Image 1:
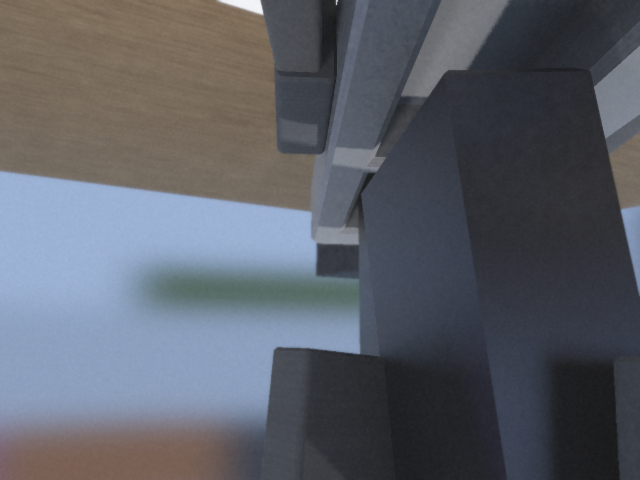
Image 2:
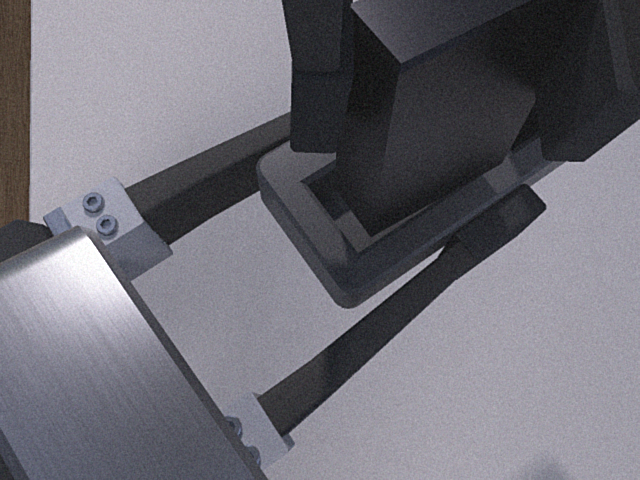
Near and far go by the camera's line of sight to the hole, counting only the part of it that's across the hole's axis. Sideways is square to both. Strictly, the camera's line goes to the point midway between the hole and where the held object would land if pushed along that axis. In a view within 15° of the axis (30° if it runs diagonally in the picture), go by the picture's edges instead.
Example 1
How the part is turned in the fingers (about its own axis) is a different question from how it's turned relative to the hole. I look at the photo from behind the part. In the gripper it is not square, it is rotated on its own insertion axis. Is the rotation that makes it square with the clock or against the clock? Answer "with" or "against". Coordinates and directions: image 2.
with
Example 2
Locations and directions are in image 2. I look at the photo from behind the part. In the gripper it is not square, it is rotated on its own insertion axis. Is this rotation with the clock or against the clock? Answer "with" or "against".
against
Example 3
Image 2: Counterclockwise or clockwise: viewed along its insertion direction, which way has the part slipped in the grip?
It has slipped counterclockwise in the grip.
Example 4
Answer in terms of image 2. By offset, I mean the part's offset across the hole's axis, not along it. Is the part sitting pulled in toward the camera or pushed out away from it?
Pulled in toward the camera, 3.9 mm.
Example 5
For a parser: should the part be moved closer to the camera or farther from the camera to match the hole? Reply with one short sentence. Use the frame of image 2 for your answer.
It should be moved farther from the camera.
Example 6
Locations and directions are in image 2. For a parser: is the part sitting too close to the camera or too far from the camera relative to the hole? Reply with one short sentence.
It is too close to the camera.
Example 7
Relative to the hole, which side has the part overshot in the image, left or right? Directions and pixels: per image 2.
Right
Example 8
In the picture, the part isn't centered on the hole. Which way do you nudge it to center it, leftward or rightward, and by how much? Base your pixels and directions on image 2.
Leftward, 4.4 mm
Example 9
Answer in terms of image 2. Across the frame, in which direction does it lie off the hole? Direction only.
right
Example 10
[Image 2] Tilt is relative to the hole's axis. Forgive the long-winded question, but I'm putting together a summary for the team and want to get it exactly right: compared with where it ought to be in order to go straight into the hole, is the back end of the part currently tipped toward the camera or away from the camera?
Away
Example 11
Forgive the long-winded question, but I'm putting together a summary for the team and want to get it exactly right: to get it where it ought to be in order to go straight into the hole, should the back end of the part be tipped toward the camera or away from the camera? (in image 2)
Toward
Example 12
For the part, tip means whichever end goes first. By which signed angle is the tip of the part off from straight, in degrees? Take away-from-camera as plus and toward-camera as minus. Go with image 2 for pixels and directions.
-4°
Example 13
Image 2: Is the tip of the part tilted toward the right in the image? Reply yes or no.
yes
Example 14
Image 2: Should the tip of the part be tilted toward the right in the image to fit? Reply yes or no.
no
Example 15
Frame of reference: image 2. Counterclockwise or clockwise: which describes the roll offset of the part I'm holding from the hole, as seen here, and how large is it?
Clockwise, 4°.
